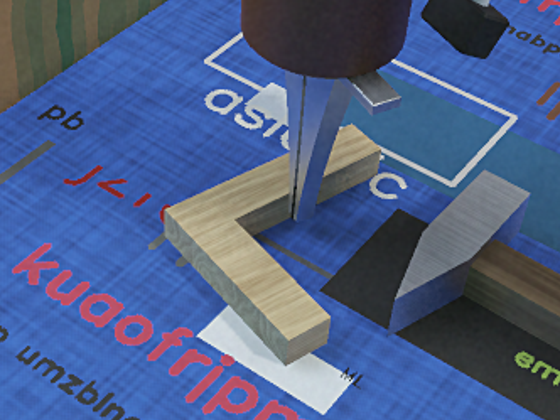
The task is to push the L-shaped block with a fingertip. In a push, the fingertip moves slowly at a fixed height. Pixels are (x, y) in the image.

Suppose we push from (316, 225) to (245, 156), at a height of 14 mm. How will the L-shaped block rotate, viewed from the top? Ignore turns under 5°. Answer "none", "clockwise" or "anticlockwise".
anticlockwise
